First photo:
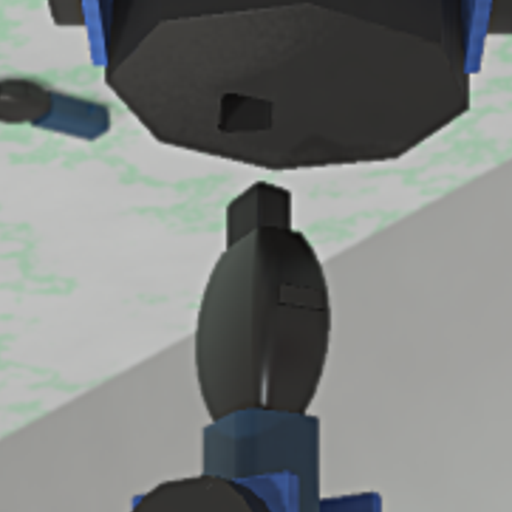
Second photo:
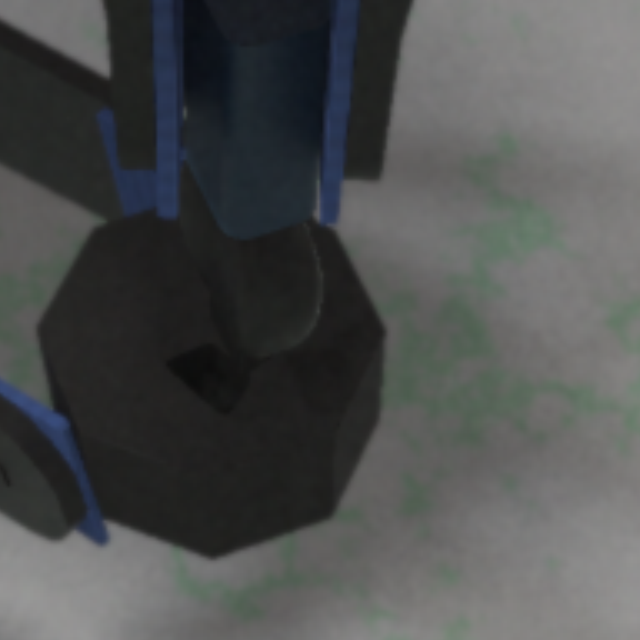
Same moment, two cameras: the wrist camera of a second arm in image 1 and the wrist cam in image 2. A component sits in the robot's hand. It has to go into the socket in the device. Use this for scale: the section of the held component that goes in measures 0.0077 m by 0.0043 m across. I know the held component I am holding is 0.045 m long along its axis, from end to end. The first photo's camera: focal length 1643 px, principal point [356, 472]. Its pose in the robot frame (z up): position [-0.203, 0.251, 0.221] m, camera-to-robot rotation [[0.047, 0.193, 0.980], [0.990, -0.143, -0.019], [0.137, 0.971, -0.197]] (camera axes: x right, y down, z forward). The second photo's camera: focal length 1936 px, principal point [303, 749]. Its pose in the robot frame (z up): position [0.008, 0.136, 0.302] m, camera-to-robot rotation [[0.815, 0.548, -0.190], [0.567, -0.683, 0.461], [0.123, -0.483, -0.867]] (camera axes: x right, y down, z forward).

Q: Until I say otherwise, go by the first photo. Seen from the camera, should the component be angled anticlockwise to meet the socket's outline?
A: Yes
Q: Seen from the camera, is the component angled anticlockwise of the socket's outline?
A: No
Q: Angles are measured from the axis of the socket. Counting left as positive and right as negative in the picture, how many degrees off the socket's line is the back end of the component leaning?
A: -2°
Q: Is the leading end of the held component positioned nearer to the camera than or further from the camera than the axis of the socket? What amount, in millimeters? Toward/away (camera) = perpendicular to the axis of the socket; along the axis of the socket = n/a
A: 3 mm further
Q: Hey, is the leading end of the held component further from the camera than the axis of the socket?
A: Yes
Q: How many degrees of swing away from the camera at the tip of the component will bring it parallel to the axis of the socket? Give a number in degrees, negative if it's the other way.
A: 2
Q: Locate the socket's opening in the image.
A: [247, 114]
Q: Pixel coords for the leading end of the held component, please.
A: [261, 195]
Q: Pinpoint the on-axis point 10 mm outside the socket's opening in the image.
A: [243, 211]
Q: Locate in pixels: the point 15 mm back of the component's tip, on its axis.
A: [260, 344]
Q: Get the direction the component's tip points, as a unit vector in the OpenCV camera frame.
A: [-0.01, -0.98, 0.19]
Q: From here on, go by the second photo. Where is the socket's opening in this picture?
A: [212, 375]
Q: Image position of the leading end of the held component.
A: [245, 339]
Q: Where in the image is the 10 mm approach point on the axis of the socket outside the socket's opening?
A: [208, 313]
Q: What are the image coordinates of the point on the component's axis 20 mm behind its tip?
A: [250, 200]
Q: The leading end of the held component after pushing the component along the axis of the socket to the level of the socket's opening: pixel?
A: [247, 382]
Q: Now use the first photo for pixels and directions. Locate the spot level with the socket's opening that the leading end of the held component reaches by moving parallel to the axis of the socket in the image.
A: [263, 129]
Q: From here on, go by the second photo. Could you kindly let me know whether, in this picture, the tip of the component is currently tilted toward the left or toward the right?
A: The tip is tilted toward the left.
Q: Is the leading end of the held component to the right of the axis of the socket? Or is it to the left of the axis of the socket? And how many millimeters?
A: 3 mm right
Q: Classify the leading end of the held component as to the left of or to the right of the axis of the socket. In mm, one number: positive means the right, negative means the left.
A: 3
